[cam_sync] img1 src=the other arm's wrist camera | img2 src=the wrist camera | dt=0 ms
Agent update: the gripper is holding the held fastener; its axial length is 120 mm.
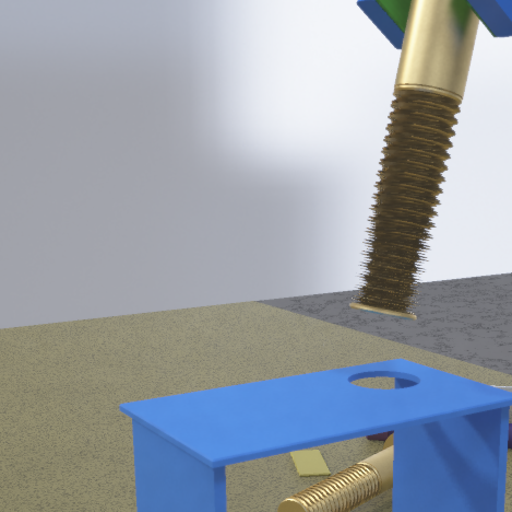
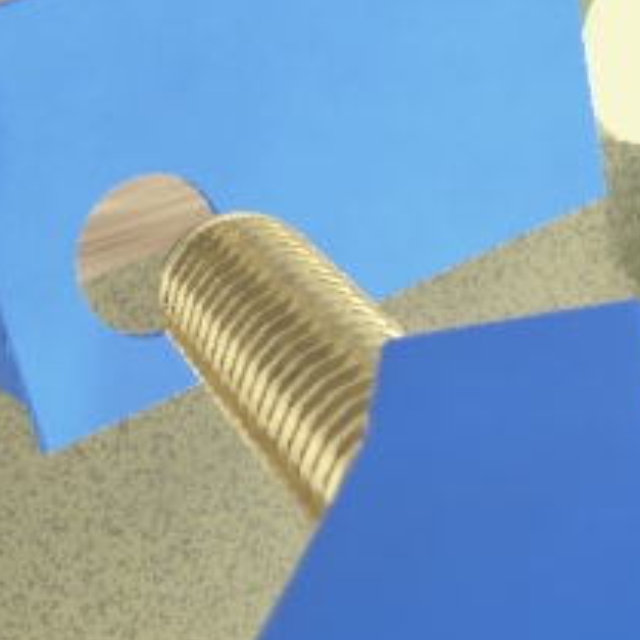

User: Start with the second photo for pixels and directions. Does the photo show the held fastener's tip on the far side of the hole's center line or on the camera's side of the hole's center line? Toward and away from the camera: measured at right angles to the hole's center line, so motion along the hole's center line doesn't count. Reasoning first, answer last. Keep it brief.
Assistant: The second photo: tip at [236, 288], hole at [152, 257]
The first photo: tip at [382, 314], hole at [384, 379]
Let g be the gap along the axis, d the offset away from the second photo's camera, and s the offset downward in the second photo
s ≈ -0.6 mm
In the second photo it looks 10.3 mm out along the axis: 0.5 g + 0.86 d = 10.3
In the first photo it looks 18.5 mm out along the axis: 0.97 g + 0.02 d + 0.25 s = 18.5
Solving: g = 19.2 mm, d = 0.8 mm
Answer: far side
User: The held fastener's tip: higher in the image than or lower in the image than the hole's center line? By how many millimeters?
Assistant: 0.6 mm higher
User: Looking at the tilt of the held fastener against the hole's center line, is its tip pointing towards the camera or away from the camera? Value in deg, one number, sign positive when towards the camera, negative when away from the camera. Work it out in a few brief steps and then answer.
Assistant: Tip at [236, 288]
30 mm back along its center line: [318, 380]
If it were straight, that would be at [380, 351]
The difference has a component of 39.2 px towards the camera
At about 7.64 px/mm, that's 39.2 / 7.64 = 5.1 mm
Its back end leans asin(5.1 / 30) = 10° that way, so its tip points away from the camera
Answer: -10
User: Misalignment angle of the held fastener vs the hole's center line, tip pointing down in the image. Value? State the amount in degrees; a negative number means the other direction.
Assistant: -10
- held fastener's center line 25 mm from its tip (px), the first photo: [400, 226]
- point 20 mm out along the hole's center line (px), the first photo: [385, 311]
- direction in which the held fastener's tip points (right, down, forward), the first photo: [-0.19, 0.98, 0.11]
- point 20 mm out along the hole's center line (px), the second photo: [232, 292]
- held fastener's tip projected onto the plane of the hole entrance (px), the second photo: [159, 254]
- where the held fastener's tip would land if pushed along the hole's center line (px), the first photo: [381, 380]
